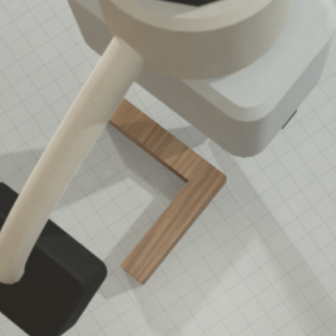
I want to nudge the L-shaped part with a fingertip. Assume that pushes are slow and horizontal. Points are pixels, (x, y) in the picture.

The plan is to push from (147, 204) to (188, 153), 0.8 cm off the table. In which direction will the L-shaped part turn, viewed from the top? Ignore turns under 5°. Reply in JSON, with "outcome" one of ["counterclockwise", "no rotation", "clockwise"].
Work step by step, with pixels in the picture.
In the picture, it goes mostly up.
The center of mass is at (164, 182).
The push's line passes through the center of mass.
Pushing up, through the center of mass, slides it with almost no turn.
Answer: {"outcome": "no rotation"}
